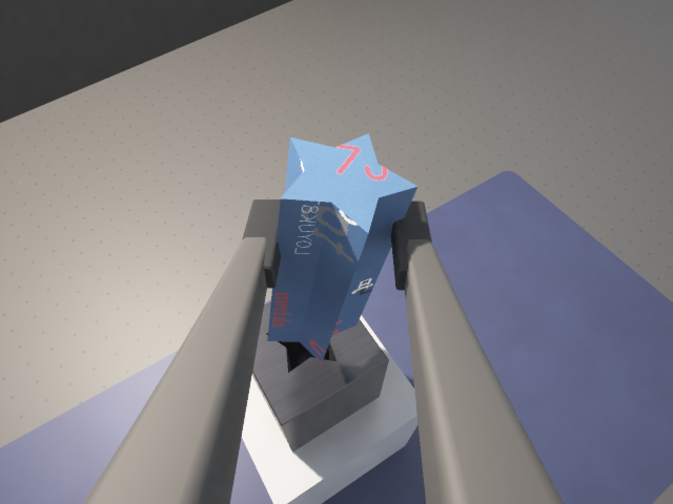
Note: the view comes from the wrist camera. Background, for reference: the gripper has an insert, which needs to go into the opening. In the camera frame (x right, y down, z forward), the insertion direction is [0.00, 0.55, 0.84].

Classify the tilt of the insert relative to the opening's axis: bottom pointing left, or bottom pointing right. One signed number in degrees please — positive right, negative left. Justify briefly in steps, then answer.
Bottom at (309, 319)
50 mm back along its center line: (328, 244)
If it were straight, that would be at (301, 247)
The difference has a component of 27.7 px right
At about 3.29 px/mm, that's 27.7 / 3.29 = 8.4 mm
Its rear end leans asin(8.4 / 50) = 10° that way, so its bottom points left
=> -10
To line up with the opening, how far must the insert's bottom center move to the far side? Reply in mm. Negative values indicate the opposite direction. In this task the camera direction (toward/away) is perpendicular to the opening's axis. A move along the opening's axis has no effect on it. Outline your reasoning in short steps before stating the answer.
Bottom at (309, 319), opening at (305, 336)
Gap along the axis ≈ 33.7 mm
Pushed straight in, it lands at (313, 352)
Its miss has a component of 16.6 px to the near side
Scale that way ≈ 2.01 px/mm
Offset = 16.6 / 2.01 = 8.3 mm
=> 8.3
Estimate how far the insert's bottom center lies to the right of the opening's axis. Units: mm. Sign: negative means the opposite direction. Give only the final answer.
2.6
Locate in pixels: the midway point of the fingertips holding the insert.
(338, 210)
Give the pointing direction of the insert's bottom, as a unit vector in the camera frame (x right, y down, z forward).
[-0.16, 0.57, 0.81]
